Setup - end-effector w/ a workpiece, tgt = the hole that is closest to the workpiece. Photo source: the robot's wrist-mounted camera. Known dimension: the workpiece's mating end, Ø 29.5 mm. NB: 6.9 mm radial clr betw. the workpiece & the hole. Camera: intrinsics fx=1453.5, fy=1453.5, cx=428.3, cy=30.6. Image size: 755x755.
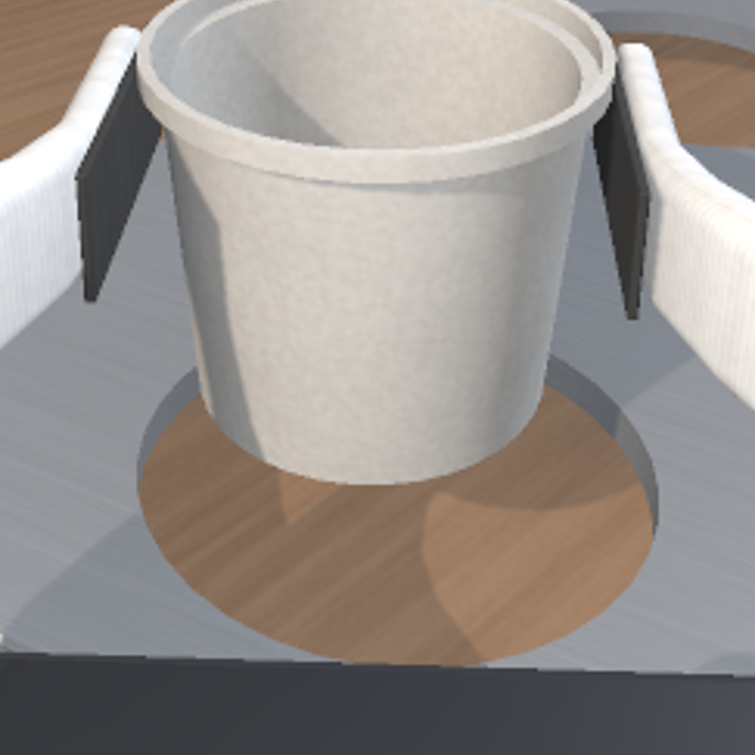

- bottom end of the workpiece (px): (372, 367)
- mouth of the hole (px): (400, 461)
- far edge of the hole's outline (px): (411, 312)
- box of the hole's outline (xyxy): [137, 312, 657, 667]
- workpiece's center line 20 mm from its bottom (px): (375, 164)
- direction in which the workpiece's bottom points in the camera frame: [-0.03, 0.92, 0.40]
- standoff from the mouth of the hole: 4.6 mm
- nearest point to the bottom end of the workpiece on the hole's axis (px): (404, 416)
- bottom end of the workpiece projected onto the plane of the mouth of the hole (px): (368, 411)
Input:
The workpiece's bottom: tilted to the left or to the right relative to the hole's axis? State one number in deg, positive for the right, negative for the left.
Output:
3
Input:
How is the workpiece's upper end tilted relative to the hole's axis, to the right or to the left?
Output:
left
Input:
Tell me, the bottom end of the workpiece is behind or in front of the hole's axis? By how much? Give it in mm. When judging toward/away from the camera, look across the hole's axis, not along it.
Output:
6.1 mm behind
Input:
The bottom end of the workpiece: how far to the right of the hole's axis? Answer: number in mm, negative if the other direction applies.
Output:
-3.1
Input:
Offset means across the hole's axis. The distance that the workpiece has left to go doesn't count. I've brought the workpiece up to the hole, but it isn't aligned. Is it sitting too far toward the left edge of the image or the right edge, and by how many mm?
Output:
The left edge, 3.1 mm
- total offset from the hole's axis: 6.8 mm
